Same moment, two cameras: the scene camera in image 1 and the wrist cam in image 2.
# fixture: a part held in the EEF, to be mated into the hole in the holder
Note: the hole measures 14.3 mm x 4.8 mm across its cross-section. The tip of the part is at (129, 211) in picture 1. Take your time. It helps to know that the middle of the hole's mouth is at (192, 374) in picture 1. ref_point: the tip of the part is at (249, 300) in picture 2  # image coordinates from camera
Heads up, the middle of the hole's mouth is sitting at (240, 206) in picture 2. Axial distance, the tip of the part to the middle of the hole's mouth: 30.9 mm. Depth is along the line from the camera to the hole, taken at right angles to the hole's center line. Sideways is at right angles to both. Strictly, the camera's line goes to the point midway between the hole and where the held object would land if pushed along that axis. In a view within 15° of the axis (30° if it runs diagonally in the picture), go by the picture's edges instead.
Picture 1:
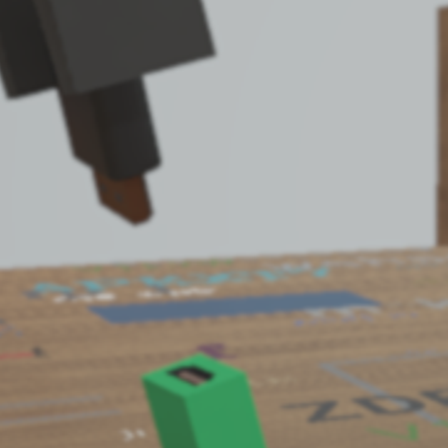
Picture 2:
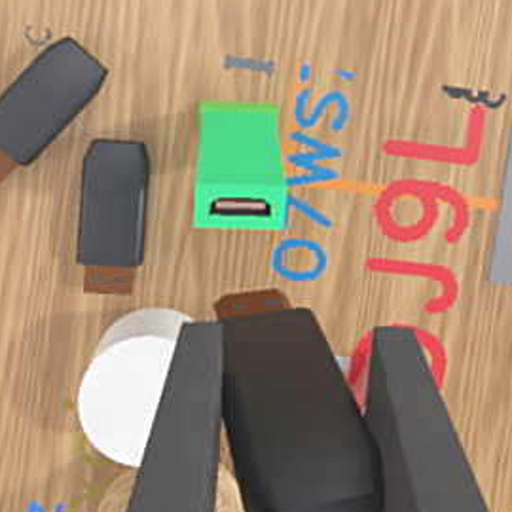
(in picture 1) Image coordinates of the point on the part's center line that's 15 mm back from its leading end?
(109, 128)

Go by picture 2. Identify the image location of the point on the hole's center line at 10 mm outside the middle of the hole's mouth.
(241, 228)

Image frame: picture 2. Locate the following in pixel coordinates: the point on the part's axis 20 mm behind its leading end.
(277, 377)

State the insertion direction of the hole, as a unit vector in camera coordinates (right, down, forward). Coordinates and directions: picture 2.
[-0.07, -0.32, 0.95]

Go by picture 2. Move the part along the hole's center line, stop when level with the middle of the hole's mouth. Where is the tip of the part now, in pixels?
(246, 219)

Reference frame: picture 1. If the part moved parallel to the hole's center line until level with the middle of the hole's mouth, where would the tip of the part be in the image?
(178, 382)

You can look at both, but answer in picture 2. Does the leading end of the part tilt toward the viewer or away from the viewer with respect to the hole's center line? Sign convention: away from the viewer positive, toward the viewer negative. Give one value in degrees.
-1.7

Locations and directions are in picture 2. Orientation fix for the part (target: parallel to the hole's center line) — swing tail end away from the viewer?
No

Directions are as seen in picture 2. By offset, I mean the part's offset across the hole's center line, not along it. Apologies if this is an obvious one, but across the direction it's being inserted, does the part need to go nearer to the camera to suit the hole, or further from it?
nearer

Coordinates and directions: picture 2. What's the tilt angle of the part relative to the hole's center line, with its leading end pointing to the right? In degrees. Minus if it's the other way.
-10.9

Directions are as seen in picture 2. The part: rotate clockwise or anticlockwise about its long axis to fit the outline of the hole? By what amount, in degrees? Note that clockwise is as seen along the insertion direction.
Clockwise, 1.5°

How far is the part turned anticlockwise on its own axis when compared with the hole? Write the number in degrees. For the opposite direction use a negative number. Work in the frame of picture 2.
1.5

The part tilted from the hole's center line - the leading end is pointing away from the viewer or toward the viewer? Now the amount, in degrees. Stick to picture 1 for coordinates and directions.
Away, 10.7°

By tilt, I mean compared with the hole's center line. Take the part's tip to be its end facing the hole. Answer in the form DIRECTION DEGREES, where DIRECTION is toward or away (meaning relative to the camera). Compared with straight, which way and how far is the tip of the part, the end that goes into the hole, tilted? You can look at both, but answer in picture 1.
away 10.7

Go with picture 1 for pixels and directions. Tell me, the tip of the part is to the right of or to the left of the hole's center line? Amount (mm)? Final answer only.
Left, 2.6 mm

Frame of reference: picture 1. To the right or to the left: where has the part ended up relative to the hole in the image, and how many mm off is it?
To the left, 2.6 mm
